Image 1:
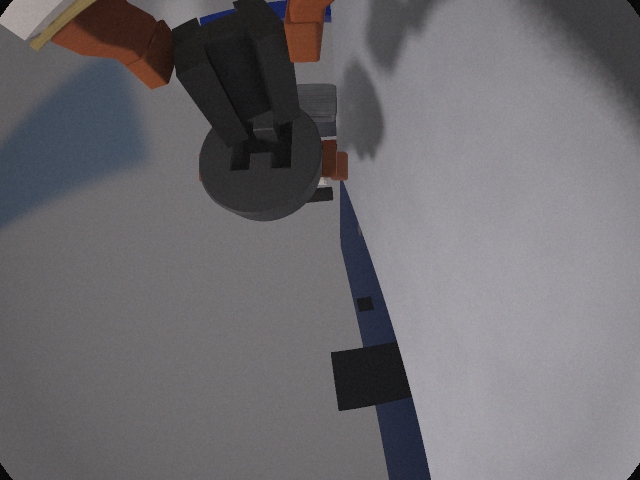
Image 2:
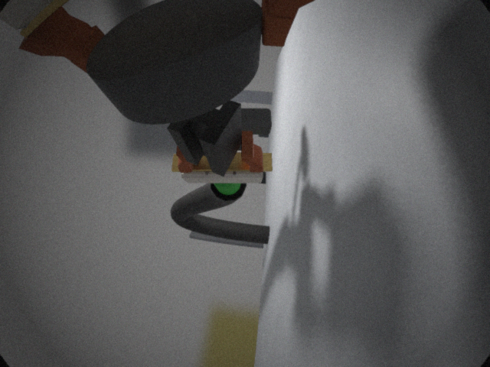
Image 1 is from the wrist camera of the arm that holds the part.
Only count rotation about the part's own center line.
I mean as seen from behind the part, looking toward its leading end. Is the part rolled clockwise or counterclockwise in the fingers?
counterclockwise
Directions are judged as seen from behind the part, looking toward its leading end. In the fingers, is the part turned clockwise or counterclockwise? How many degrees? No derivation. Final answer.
24.2° counterclockwise
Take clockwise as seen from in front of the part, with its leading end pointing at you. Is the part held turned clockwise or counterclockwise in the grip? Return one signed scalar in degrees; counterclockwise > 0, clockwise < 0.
-24.2
